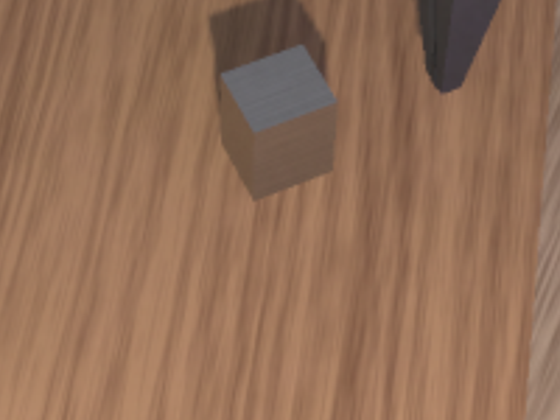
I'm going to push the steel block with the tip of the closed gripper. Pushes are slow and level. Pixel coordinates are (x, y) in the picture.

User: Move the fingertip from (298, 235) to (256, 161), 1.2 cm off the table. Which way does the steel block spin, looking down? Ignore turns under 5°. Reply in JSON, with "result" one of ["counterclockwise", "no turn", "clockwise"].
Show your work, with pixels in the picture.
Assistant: In the picture, it goes mostly up.
The center of mass is at (277, 123). Projected to the push's height, it's at (277, 135).
The push's line passes left of the center of mass.
Pushing up, left of the center of mass, turns it clockwise.
Answer: {"result": "clockwise"}
